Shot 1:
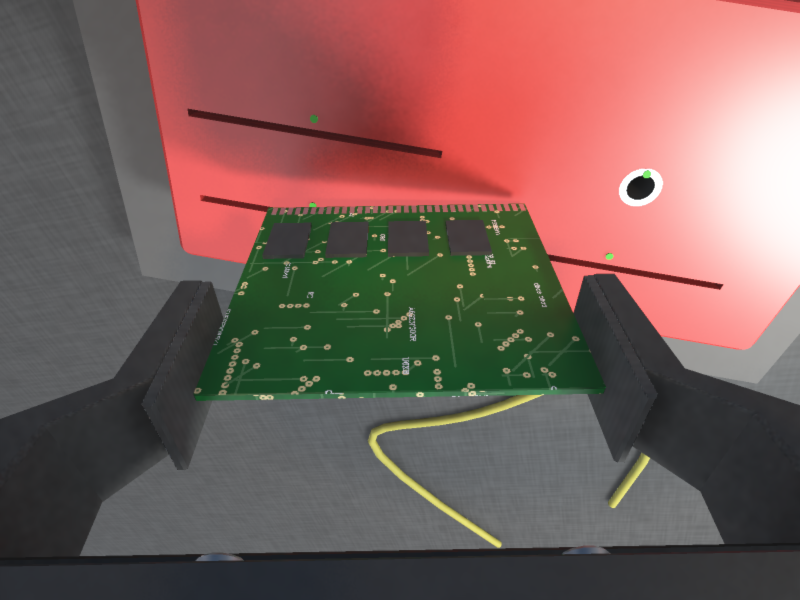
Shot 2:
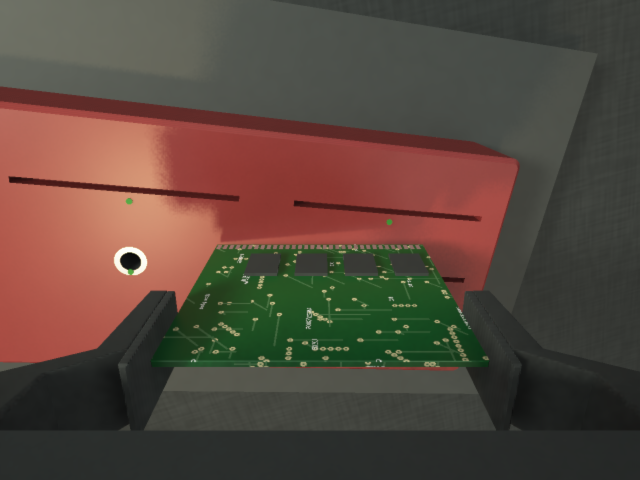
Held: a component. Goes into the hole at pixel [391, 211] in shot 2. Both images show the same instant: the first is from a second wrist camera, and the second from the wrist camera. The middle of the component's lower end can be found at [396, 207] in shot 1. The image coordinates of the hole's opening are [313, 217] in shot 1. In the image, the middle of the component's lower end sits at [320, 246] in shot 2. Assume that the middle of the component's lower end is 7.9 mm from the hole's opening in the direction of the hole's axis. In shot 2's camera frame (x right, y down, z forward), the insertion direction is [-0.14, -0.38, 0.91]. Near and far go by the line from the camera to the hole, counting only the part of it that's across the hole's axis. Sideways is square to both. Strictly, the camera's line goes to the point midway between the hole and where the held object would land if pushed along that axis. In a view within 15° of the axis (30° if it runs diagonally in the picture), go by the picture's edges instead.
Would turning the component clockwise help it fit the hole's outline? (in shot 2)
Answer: Yes.
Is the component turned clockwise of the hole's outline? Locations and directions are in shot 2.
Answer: No.
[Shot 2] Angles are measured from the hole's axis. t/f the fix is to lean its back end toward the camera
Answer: false
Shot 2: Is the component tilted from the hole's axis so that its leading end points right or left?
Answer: Right
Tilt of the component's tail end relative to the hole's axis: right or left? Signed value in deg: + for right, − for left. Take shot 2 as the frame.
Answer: -6
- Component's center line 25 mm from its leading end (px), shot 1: [397, 262]
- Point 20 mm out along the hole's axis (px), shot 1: [292, 253]
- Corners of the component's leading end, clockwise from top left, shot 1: [273, 207], [519, 203], [519, 208], [274, 212]
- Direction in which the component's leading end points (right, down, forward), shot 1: [-0.01, -0.63, 0.78]
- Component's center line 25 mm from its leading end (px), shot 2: [320, 280]
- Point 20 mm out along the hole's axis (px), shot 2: [409, 233]
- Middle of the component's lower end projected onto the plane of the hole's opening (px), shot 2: [316, 237]
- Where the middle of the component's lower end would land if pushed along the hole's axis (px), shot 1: [400, 195]
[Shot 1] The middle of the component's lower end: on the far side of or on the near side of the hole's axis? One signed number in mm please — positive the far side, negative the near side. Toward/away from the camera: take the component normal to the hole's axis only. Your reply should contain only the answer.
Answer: -18.3
